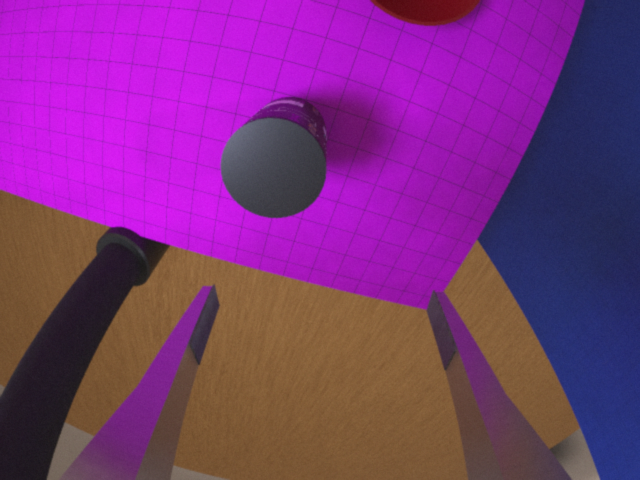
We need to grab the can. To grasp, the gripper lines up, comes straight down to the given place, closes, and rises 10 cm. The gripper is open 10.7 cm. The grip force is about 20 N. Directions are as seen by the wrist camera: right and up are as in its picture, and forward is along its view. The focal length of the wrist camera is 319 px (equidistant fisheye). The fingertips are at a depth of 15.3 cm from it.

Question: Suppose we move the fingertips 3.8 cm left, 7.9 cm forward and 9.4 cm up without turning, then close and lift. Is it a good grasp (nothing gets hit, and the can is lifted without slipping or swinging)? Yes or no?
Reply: Yes

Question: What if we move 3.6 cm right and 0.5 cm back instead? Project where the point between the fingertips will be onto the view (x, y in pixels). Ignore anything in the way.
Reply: (398, 300)

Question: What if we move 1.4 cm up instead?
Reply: (323, 271)

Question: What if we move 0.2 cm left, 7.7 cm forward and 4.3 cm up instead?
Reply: (319, 220)

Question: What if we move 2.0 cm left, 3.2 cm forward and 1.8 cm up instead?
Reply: (288, 259)

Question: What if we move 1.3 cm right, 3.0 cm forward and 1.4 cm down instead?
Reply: (345, 313)

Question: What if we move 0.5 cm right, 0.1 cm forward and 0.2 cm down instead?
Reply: (334, 302)

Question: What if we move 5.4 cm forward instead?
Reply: (322, 284)
